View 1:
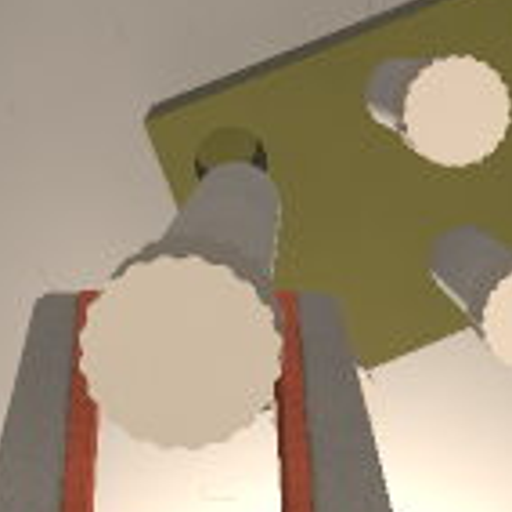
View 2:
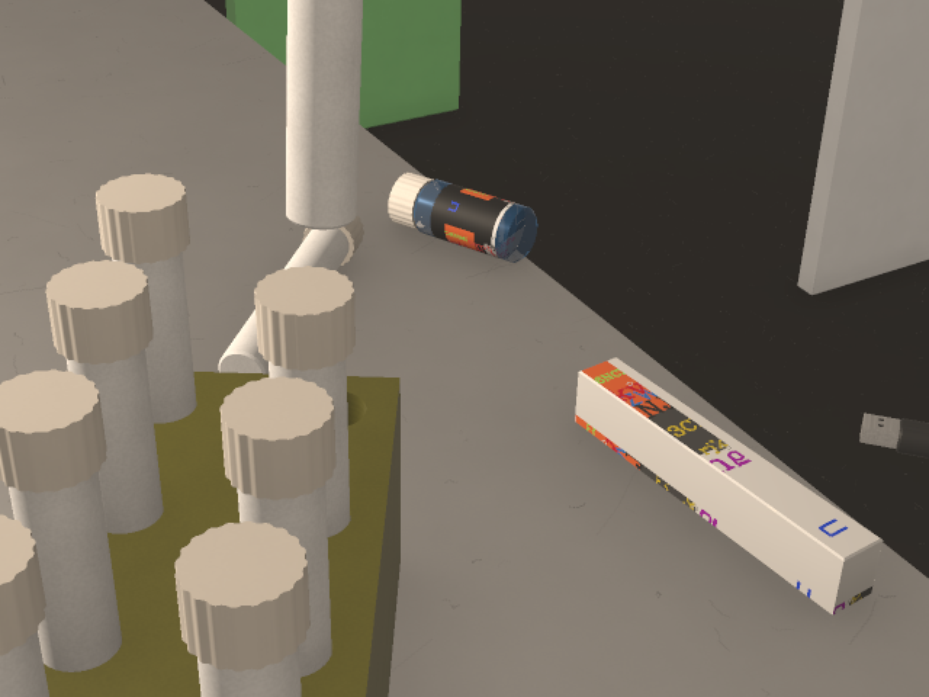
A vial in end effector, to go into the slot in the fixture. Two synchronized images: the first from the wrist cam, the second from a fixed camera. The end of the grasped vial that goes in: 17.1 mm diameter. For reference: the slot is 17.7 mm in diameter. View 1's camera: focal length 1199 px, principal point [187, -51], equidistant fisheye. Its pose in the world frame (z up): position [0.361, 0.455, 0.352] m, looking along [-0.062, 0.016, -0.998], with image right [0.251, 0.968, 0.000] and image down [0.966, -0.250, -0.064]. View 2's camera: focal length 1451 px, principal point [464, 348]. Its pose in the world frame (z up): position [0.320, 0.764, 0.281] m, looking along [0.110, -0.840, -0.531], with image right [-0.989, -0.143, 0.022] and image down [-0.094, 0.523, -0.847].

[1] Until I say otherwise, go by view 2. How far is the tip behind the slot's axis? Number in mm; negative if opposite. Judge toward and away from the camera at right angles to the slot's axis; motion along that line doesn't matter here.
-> 1.6

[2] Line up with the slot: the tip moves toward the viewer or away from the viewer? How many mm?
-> toward, 1.6 mm

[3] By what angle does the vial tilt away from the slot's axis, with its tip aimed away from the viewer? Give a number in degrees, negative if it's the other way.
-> -4.6

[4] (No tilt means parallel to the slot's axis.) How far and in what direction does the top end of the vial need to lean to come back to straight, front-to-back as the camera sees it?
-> 4.6° toward the camera

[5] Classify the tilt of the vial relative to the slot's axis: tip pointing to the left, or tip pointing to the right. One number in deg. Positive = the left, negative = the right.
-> 2.9

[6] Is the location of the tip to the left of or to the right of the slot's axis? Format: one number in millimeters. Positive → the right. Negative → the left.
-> -1.3
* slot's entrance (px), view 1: [231, 163]
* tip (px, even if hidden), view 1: [237, 205]
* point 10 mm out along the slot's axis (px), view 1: [232, 168]
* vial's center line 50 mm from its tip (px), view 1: [219, 251]
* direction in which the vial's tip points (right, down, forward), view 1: [0.09, 0.07, 0.99]
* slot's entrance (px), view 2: [332, 409]
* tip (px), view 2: [320, 217]
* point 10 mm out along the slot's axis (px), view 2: [331, 377]
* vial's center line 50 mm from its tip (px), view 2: [324, 13]
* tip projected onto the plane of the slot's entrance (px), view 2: [327, 405]
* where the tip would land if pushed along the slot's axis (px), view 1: [227, 171]
